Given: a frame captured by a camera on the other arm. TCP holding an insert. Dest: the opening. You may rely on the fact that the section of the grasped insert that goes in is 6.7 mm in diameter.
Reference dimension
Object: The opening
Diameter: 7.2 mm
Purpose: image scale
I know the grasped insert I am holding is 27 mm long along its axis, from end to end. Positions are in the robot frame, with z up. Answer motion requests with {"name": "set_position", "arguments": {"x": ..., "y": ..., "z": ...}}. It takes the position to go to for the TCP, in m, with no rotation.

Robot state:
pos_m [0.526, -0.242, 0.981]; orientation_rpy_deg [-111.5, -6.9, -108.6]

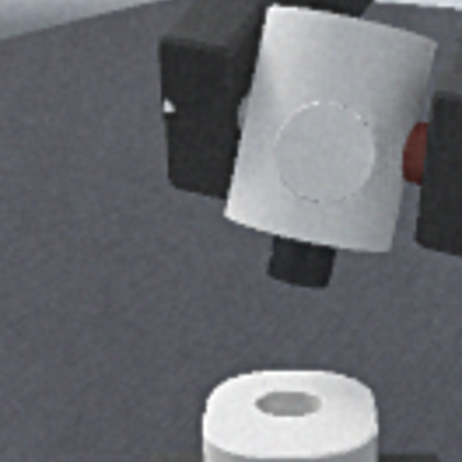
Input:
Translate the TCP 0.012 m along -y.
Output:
{"name": "set_position", "arguments": {"x": 0.526, "y": -0.254, "z": 0.981}}
